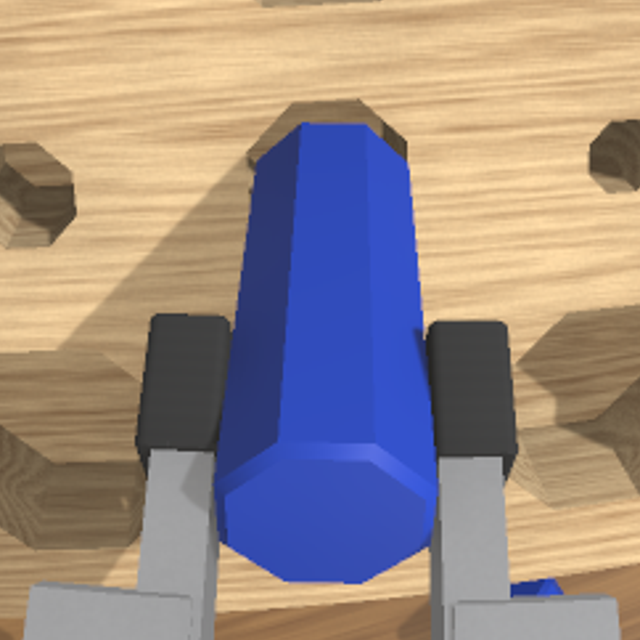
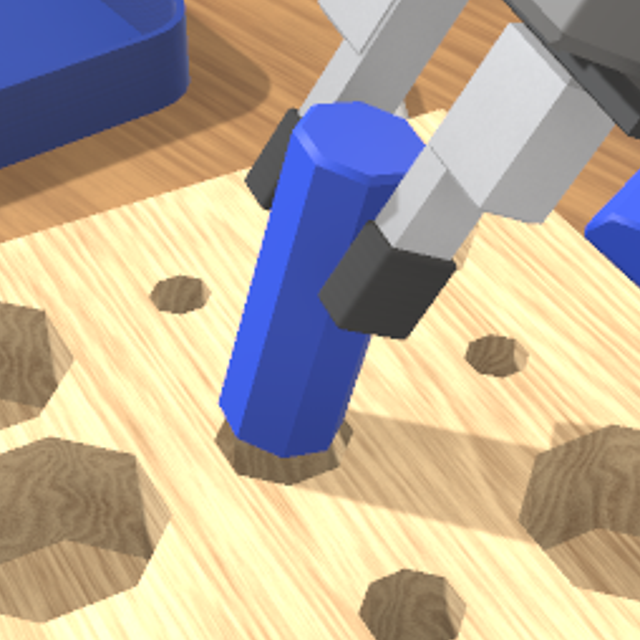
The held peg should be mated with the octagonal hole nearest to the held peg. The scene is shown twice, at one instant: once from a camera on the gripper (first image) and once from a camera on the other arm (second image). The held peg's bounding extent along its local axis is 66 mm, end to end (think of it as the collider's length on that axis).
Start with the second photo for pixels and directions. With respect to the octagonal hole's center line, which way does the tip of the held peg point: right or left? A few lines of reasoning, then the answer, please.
Tip at (279, 416)
50 mm back along its center line: (342, 212)
If it were straight, that would be at (274, 206)
The difference has a component of 68.0 px right
At about 5.72 px/mm, that's 68.0 / 5.72 = 11.9 mm
Its rear end leans asin(11.9 / 50) = 14° that way, so its tip points left
So: left
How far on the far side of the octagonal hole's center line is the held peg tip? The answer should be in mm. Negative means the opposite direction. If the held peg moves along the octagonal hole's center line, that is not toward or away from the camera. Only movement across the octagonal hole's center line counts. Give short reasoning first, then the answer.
The second photo: tip at (279, 416), octagonal hole at (284, 435)
The first photo: tip at (332, 185), octagonal hole at (328, 178)
Let g be the gap along the axis, d the offset away from the second photo's camera, and s the offset to the right in the second photo
s ≈ -0.8 mm
In the second photo it looks 3.6 mm out along the axis: 0.72 g + 0.69 d = 3.6
In the first photo it looks 0.3 mm across the axis (right is positive): 0.79 d - 0.62 s = 0.3
Solving: g = 5.2 mm, d = -0.2 mm
So: -0.2
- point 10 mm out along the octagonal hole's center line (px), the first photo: (334, 200)
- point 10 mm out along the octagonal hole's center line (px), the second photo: (283, 397)
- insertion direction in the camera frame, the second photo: [0.01, 0.79, 0.61]
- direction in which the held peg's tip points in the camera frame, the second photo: [-0.23, 0.77, 0.60]
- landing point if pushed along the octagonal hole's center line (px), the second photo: (280, 436)
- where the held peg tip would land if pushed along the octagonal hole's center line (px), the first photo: (329, 173)
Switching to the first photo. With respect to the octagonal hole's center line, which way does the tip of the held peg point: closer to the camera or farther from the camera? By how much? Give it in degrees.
11 deg closer
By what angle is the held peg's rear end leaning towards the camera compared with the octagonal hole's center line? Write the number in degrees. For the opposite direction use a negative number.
-11
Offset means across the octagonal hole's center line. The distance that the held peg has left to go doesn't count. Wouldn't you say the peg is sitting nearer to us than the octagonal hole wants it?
Yes
